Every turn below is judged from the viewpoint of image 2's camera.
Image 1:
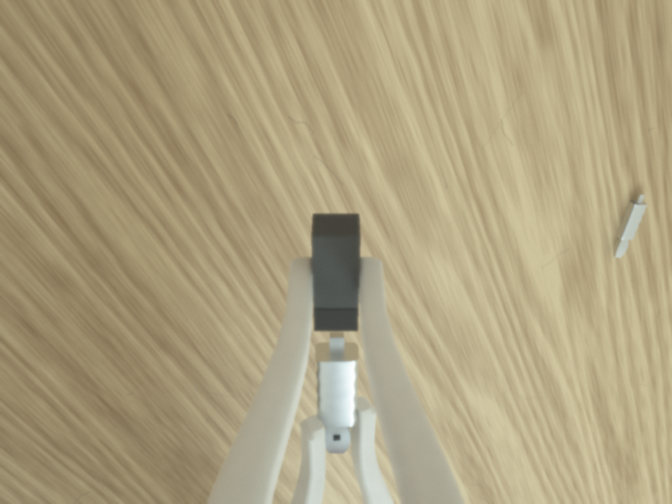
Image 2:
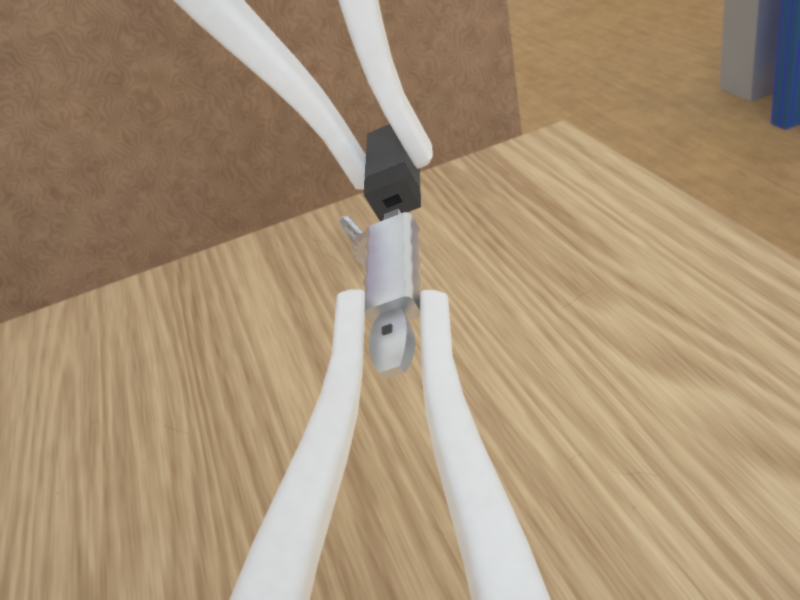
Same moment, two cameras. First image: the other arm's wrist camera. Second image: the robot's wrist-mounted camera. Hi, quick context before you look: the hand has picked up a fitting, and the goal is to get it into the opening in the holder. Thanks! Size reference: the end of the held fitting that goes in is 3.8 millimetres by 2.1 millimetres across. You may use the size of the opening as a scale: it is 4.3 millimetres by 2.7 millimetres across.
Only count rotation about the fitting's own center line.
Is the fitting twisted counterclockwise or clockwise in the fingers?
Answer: Counterclockwise
